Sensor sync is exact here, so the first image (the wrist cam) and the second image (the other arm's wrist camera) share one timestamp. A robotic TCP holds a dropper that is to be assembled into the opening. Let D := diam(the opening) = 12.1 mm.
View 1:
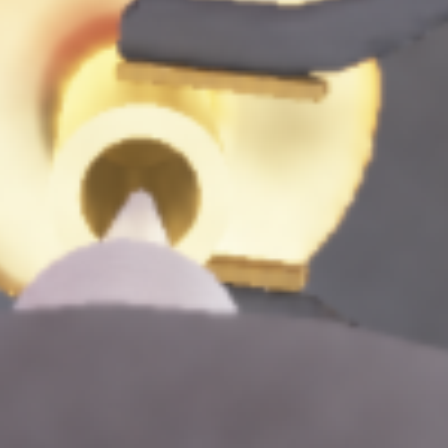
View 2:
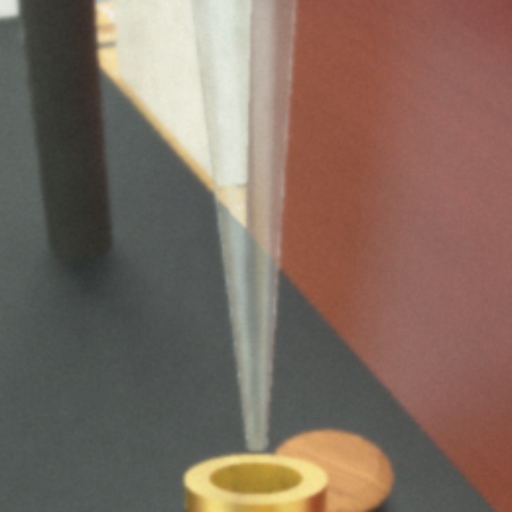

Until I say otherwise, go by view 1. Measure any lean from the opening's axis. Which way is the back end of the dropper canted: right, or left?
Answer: It's canted left.
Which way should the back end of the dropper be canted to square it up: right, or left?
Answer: It should be canted right.
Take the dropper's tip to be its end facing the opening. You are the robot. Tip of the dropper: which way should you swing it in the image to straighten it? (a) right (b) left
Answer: b
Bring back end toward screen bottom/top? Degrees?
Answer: Toward screen top, 2°
